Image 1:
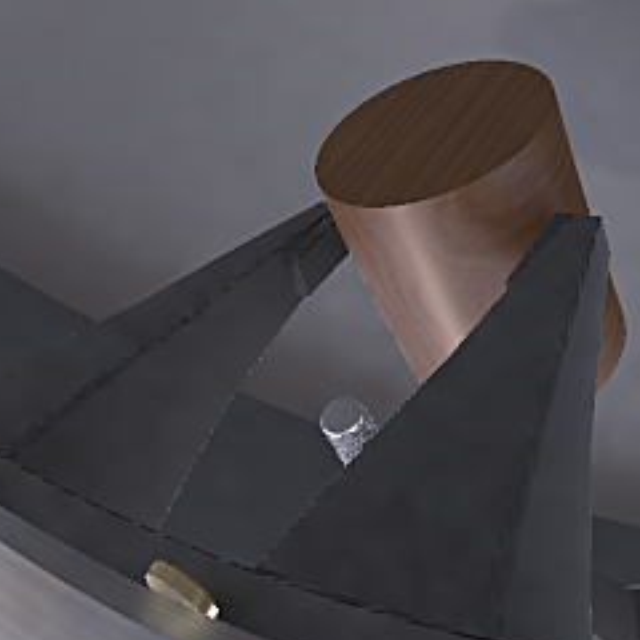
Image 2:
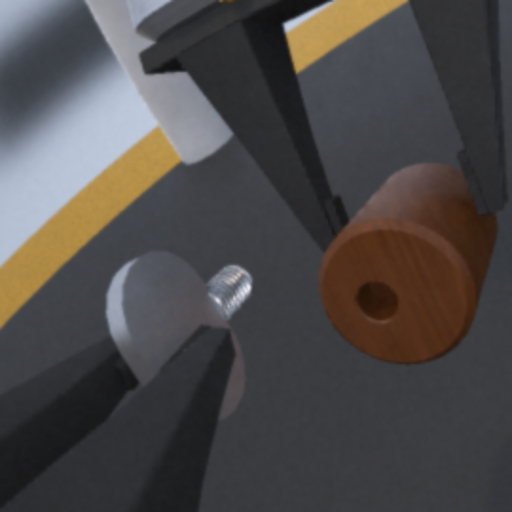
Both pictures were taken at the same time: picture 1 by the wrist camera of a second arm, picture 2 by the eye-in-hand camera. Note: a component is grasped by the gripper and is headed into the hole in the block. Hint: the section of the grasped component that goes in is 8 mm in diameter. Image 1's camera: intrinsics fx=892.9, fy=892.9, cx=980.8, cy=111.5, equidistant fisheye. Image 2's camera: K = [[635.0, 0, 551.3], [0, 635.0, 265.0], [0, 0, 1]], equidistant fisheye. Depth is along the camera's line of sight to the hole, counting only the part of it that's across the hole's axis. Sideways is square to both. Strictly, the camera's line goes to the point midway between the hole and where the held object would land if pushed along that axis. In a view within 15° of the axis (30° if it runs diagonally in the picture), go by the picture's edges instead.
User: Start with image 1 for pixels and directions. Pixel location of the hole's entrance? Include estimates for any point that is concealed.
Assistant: (504, 353)

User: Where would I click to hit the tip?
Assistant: (341, 414)

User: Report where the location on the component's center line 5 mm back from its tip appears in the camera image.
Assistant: (354, 436)

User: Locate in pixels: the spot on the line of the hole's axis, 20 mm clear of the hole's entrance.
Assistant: (548, 440)

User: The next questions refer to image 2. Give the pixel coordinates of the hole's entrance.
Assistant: (377, 302)

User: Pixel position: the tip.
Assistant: (237, 282)

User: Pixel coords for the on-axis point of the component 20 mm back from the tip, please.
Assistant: (184, 333)

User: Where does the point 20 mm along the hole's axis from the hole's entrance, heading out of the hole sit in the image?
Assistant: (345, 360)

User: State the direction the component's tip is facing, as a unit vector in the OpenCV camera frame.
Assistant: [0.07, -0.42, 0.91]

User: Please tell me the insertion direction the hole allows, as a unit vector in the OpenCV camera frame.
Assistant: [0.03, -0.42, 0.91]

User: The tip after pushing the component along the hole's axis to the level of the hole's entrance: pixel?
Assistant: (243, 276)

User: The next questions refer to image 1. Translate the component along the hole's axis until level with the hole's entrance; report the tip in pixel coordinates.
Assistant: (333, 402)

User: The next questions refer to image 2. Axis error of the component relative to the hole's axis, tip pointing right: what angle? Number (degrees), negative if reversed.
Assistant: 2

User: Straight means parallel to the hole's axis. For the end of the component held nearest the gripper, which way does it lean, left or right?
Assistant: left

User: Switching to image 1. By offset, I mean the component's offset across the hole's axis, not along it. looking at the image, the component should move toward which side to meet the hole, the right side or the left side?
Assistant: the right side
